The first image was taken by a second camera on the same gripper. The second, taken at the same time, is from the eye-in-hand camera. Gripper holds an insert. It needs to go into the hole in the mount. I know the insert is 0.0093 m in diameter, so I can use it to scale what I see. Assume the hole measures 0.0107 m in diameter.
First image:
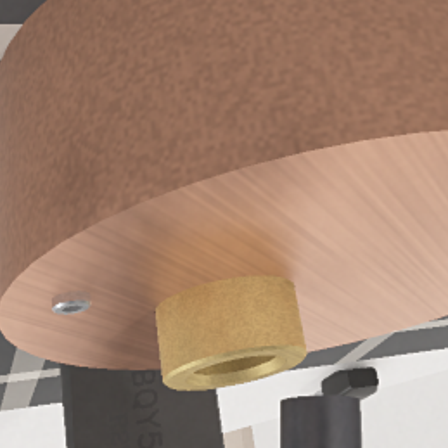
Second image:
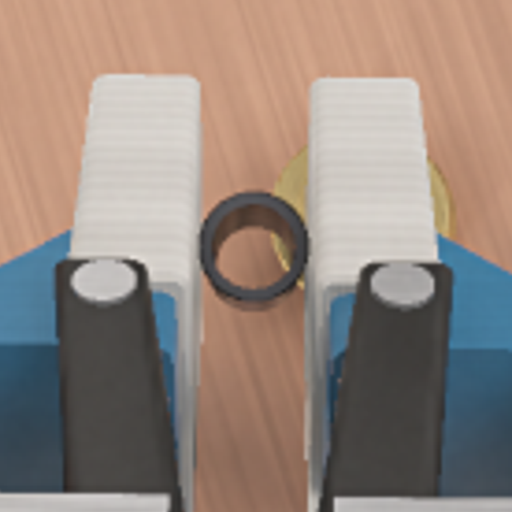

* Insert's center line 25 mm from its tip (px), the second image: (253, 246)
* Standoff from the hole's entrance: 6 mm
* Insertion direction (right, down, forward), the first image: [-0.20, -0.82, 0.53]
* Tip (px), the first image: (320, 400)
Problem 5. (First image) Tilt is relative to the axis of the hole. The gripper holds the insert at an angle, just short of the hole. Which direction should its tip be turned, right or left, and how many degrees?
Left, 11 degrees
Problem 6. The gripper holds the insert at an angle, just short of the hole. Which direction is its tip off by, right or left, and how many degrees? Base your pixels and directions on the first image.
Right, 11 degrees
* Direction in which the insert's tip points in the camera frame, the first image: [-0.01, -0.86, 0.51]
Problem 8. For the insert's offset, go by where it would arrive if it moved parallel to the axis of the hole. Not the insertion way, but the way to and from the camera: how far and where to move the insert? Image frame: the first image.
5 mm farther from the camera
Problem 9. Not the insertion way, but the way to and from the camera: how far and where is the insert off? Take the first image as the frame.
5 mm too close to the camera
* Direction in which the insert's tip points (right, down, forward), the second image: [0.01, 0.13, 0.99]
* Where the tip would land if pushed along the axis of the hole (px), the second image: (265, 264)
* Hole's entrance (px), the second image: (357, 216)
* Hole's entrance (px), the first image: (236, 370)
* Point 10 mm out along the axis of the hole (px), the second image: (343, 212)
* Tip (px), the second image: (253, 263)
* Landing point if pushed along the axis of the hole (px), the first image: (309, 346)
